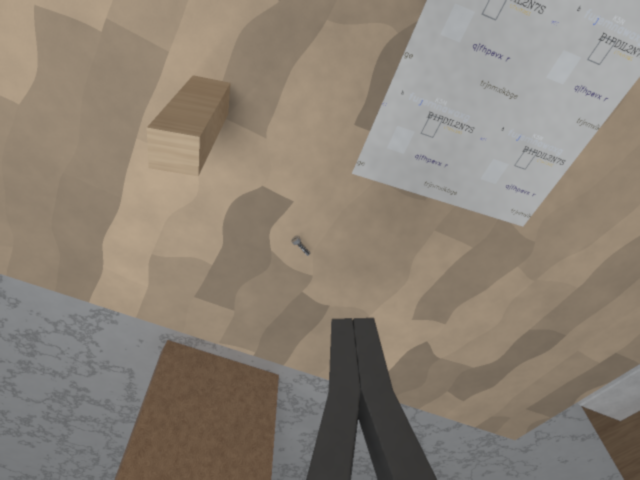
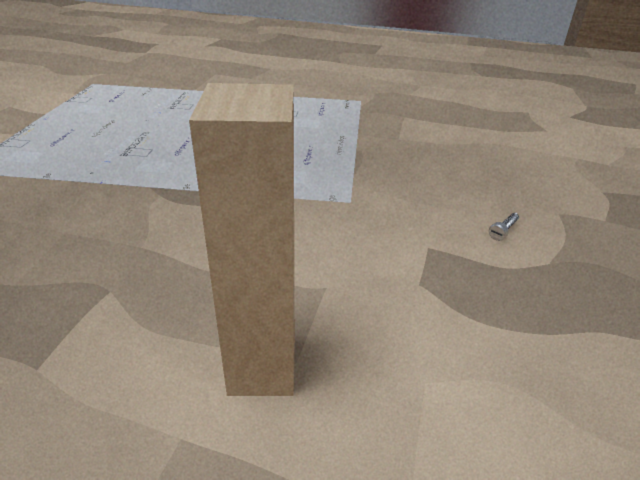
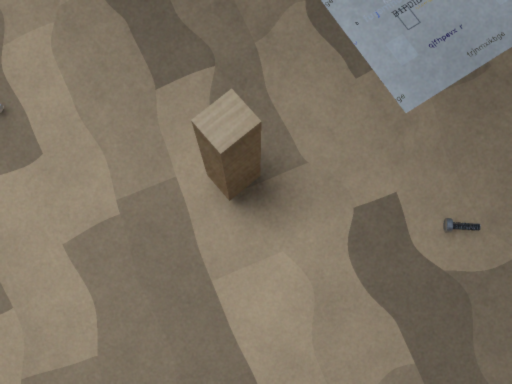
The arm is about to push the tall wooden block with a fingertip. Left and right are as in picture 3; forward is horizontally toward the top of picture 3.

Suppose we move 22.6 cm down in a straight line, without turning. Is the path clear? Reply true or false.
true
